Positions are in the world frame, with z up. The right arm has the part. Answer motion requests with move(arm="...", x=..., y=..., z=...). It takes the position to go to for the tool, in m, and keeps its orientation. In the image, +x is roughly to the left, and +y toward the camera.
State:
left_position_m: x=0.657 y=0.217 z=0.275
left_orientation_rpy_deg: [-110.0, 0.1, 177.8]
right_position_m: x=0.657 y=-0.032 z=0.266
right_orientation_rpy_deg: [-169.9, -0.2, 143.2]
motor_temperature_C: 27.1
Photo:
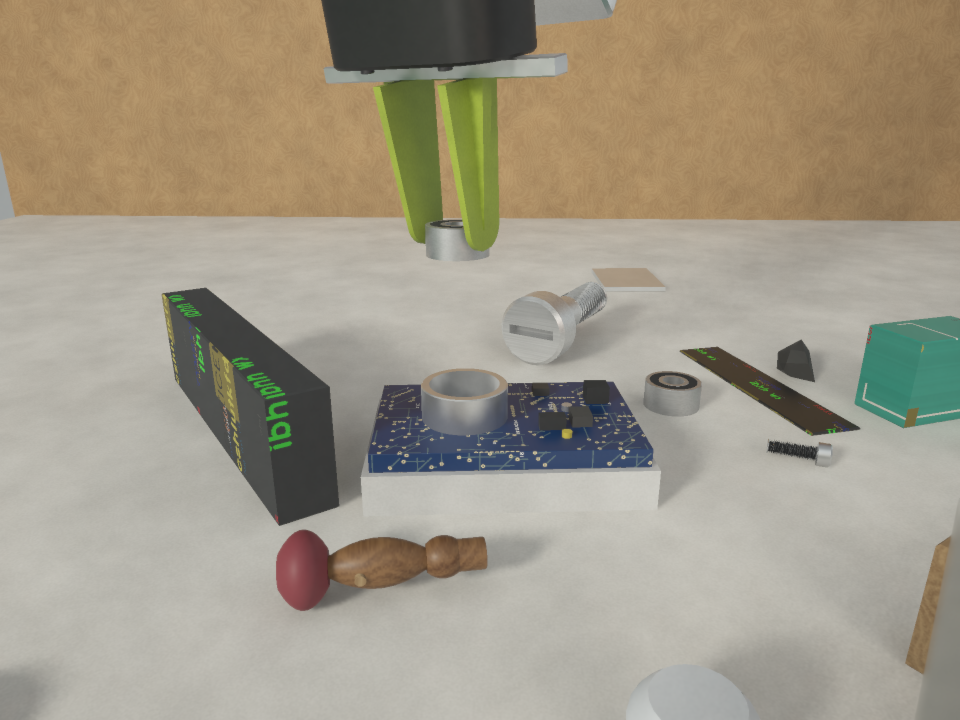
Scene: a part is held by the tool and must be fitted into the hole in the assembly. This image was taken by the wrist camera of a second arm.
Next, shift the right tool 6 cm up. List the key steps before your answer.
Now at x=0.657 y=-0.032 z=0.266
Move by x=0.000 y=0.000 z=0.060
x: 0.657 + 0.000 = 0.657
y: -0.032 + 0.000 = -0.032
z: 0.266 + 0.060 = 0.326
So: move(arm="right", x=0.657, y=-0.032, z=0.326)
